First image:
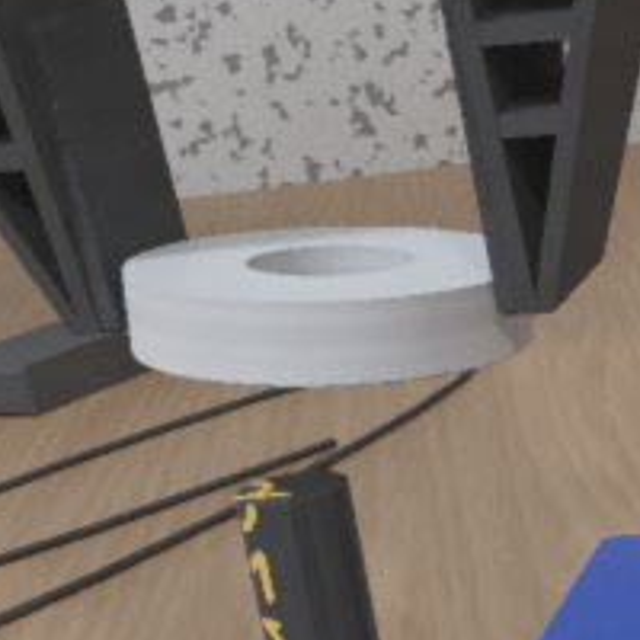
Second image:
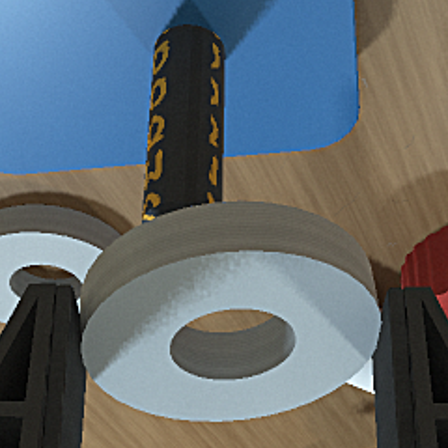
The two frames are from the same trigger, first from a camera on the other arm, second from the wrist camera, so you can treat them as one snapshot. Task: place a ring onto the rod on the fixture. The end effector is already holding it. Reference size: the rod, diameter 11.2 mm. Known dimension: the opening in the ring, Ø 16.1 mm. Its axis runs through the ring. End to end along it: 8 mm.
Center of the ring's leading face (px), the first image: (338, 340)
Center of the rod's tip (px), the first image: (291, 487)
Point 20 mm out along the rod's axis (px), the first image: (250, 285)
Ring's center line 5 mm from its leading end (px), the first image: (334, 288)
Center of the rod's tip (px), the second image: (181, 226)
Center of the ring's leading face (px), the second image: (227, 297)
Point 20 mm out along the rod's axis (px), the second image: (176, 348)
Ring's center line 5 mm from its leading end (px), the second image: (231, 328)
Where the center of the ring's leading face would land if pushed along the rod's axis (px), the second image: (228, 215)
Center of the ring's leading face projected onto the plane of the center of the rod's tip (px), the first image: (364, 477)
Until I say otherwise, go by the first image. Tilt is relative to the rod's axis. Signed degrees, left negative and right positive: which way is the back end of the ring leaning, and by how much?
+6°
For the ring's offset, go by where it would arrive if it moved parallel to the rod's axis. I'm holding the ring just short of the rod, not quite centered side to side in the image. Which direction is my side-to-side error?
Rightward.
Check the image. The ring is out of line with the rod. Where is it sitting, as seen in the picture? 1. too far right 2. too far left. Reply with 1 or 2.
1
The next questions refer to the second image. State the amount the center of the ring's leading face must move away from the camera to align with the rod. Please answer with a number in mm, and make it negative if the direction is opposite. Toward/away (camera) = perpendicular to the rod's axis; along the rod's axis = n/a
3
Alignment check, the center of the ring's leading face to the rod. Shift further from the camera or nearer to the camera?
Further
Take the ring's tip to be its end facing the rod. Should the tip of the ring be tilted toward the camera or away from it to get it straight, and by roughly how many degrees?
Toward the camera, 2°
